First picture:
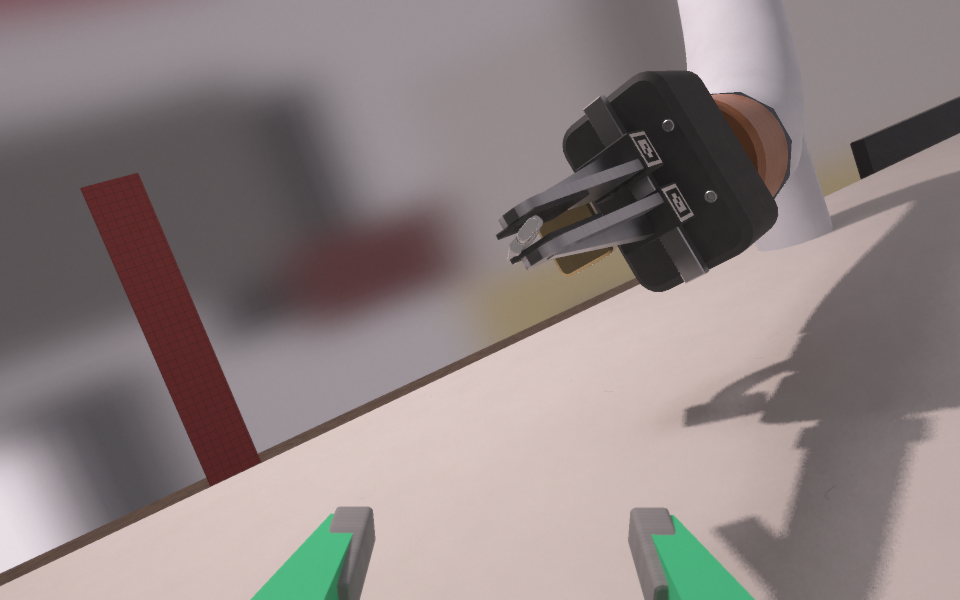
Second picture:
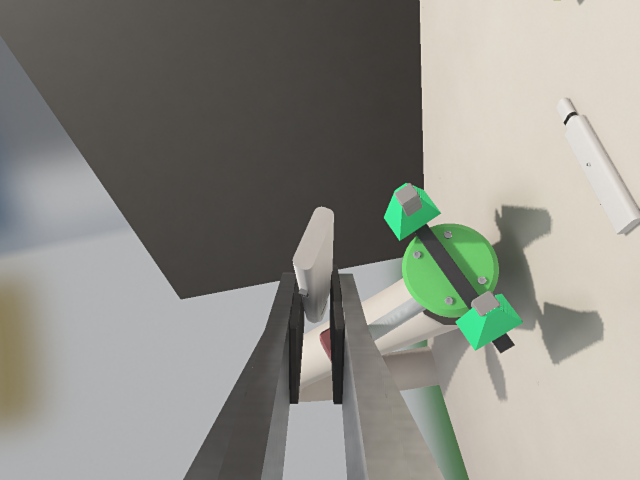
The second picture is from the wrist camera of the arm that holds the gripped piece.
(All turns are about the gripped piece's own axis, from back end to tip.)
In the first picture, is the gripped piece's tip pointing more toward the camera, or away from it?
toward
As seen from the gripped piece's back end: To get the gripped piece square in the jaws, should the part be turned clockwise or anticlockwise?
anticlockwise
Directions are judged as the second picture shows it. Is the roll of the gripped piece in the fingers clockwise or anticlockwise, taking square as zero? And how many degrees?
clockwise, 21°
